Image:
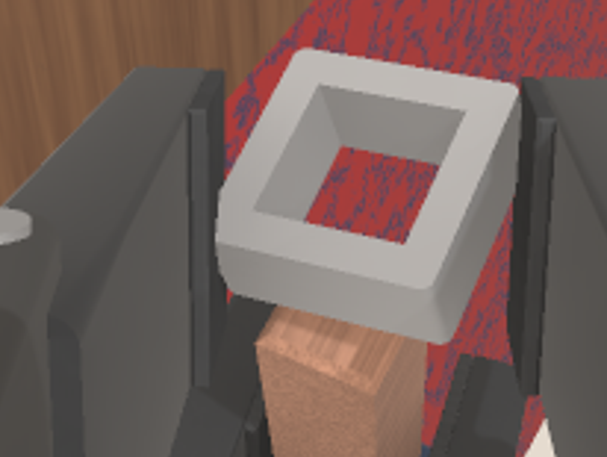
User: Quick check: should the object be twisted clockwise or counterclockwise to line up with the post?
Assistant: clockwise

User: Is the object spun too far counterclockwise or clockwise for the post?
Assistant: Counterclockwise

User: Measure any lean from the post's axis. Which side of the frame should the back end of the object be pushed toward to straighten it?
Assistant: Right

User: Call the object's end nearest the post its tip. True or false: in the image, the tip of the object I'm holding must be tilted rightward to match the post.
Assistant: False

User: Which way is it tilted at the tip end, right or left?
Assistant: right

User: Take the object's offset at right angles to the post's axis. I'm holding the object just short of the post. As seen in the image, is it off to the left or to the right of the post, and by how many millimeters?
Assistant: To the right, 3 mm

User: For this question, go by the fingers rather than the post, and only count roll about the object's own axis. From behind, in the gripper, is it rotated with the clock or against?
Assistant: with

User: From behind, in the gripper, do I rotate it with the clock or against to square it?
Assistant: against

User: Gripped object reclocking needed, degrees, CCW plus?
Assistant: +22°

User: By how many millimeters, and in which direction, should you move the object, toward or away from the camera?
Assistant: 6 mm toward the camera

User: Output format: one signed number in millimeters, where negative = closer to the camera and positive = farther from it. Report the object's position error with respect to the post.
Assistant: 6

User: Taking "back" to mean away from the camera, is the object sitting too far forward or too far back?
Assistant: too far back

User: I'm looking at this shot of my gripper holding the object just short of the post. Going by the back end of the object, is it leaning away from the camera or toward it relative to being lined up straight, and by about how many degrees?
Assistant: Away from the camera, 6°

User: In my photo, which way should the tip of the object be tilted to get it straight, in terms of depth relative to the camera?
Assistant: Away from the camera

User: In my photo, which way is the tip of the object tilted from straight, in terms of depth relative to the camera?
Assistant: Toward the camera
